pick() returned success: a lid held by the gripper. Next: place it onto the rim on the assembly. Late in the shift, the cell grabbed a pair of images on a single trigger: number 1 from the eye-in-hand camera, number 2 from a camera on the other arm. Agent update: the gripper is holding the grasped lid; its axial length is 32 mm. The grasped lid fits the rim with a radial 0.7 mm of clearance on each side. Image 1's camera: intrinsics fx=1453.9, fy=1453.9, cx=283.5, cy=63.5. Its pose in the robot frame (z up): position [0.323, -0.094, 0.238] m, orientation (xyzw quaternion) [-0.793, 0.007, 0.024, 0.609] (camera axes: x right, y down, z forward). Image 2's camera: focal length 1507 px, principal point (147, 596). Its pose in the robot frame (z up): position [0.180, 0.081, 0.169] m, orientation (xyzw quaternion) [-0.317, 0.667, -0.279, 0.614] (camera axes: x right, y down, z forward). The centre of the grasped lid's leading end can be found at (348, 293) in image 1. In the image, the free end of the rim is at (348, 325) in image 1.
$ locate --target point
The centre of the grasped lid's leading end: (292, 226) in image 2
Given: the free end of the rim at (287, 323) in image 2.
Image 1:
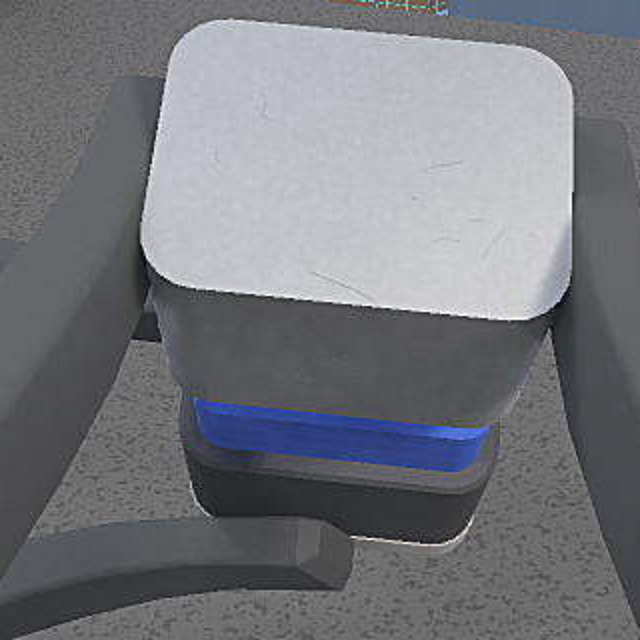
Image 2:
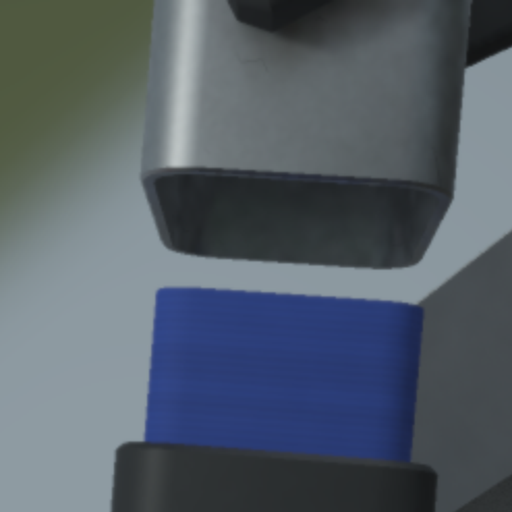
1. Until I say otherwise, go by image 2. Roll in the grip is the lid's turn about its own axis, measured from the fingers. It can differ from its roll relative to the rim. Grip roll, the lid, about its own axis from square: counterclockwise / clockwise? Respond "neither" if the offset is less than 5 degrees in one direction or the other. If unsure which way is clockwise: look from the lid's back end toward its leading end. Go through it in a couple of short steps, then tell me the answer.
Across its leading end, its midline runs from (151, 216) to (436, 235)
Square in the fingers, that would run from (151, 216) to (436, 235)
So it's rolled about 0°
Final answer: neither

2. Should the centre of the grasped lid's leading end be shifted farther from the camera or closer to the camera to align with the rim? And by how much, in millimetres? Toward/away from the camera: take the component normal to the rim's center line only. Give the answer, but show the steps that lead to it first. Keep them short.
Image 2: leading end at (292, 226), rim at (287, 323)
Image 1: leading end at (348, 293), rim at (348, 325)
Let g be the gap along the axis, d the offset away from image 2's camera, and s the offset to the right in image 2
s ≈ -0.3 mm
In image 2 it looks 9.1 mm out along the axis: 0.99 g - 0.15 d = 9.1
In image 1 it looks -0.3 mm across the axis (right is positive): 1.0 d + 0.01 s = -0.3
Solving: g = 9.1 mm, d = -0.3 mm
Final answer: Farther, 0.3 mm

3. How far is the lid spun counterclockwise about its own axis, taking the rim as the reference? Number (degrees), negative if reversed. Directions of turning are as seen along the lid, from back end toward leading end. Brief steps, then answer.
Across its leading end, its midline runs from (151, 216) to (436, 235)
Matched to the rim, that would run from (151, 216) to (436, 235)
So it's rolled about 0°
Final answer: 0
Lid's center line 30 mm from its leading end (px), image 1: (361, 169)
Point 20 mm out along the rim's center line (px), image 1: (355, 256)
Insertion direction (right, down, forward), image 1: [0.00, 0.50, 0.86]
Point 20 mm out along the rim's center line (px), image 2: (305, 111)
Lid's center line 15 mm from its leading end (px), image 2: (306, 66)
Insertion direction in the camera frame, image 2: [-0.08, 1.00, 0.03]
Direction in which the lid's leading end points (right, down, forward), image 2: [-0.08, 1.00, 0.03]
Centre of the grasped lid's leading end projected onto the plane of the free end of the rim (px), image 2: (284, 323)
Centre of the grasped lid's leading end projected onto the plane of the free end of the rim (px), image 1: (345, 323)

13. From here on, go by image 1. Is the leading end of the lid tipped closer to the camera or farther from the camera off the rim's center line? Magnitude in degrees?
0 degrees
